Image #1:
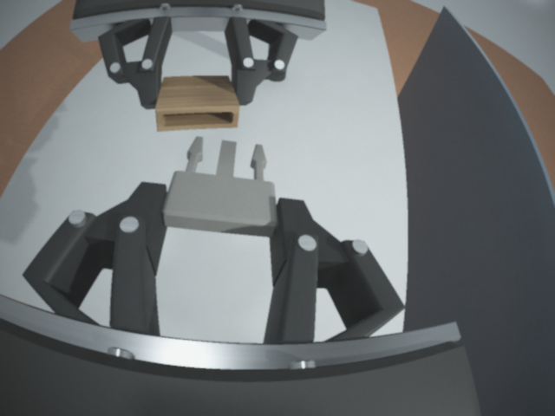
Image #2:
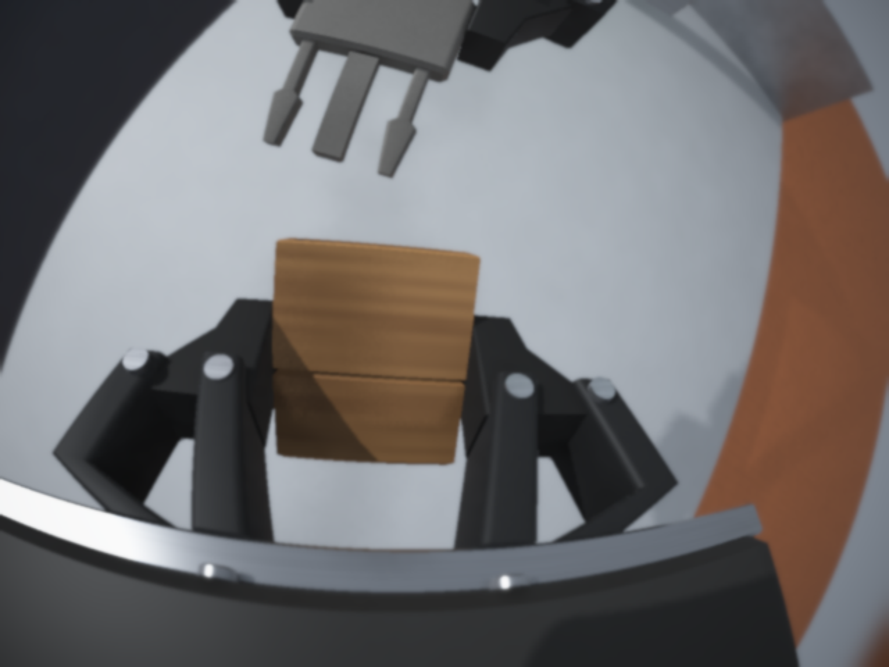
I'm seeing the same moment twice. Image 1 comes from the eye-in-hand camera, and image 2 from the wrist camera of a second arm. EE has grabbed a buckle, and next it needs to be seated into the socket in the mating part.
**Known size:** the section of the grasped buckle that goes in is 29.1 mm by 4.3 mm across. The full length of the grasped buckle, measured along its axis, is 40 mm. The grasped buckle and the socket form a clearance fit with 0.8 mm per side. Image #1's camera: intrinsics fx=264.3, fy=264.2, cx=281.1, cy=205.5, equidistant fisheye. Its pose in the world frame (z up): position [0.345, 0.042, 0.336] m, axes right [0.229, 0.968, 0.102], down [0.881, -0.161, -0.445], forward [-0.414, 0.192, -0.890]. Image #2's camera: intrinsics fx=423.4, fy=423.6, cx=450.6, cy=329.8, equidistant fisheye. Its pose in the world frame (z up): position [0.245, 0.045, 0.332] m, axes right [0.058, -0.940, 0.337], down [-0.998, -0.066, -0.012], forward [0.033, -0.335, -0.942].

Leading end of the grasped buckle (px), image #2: (326, 158)
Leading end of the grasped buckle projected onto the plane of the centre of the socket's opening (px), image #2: (318, 239)

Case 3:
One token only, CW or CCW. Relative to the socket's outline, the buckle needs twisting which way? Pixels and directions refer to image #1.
CCW

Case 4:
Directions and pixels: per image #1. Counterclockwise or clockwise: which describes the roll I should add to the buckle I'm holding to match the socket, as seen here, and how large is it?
Counterclockwise, 3°.
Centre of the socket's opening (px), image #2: (378, 244)
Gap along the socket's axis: 16 mm

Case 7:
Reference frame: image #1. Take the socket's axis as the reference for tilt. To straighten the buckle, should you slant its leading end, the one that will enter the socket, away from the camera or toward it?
toward

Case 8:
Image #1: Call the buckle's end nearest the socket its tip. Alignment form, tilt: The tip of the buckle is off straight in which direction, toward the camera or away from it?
The tip is off straight by 2° away from the camera.
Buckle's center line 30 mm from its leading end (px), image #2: (380, 23)

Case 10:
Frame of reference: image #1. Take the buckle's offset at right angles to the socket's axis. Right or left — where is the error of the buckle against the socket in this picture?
Right

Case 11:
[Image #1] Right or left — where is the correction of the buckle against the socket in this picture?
Left

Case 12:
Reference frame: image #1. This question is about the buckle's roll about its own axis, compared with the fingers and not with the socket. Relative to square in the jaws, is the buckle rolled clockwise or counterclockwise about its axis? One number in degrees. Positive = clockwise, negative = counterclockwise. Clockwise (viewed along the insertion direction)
0
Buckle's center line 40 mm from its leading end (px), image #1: (218, 225)
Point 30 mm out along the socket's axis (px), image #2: (397, 85)
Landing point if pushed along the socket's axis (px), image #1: (224, 125)

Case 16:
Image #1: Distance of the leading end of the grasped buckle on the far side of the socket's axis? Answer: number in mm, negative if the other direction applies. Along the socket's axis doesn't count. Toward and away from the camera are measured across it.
5

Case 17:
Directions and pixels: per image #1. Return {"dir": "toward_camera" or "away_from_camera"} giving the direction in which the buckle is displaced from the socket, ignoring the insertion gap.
{"dir": "away_from_camera"}
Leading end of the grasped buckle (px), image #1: (228, 144)
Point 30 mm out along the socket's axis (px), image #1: (201, 161)
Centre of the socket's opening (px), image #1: (197, 118)
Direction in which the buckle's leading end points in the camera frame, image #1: [-0.07, -0.73, 0.68]
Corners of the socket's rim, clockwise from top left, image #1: (161, 114), (233, 111), (232, 123), (162, 127)

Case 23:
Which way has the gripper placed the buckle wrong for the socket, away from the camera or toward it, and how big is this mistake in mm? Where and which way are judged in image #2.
Away from the camera, 4 mm.

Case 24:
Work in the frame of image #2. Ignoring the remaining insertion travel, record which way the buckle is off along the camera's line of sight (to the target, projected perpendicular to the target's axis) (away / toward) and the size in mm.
Away, 4 mm

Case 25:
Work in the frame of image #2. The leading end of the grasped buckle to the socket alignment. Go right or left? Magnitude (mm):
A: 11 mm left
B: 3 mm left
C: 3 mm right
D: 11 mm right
D
